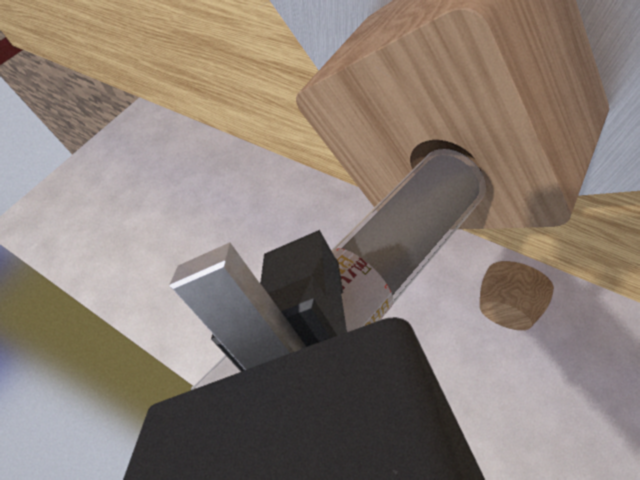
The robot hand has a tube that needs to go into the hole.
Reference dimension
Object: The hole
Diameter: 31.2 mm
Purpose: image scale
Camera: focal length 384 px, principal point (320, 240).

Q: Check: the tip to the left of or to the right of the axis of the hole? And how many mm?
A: right, 5.1 mm

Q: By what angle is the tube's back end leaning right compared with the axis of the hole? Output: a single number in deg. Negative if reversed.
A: -10

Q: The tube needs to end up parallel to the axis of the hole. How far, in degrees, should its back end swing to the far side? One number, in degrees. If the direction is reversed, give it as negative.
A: +2

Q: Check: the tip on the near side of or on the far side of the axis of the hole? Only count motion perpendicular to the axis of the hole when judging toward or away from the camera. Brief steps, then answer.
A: Tip at (453, 177), hole at (444, 169)
Gap along the axis ≈ 8.7 mm
Pushed straight in, it lands at (462, 163)
Its miss has a component of 13.3 px to the near side
Scale that way ≈ 1.71 px/mm
Offset = 13.3 / 1.71 = 7.8 mm
Answer: near side

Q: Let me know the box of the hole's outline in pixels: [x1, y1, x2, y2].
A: [410, 139, 481, 195]

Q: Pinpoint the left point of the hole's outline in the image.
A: (411, 152)

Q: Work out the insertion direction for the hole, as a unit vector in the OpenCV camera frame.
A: [0.52, -0.75, 0.40]

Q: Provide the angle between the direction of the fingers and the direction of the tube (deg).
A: 51°

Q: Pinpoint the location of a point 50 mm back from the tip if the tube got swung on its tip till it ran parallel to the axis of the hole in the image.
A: (397, 278)
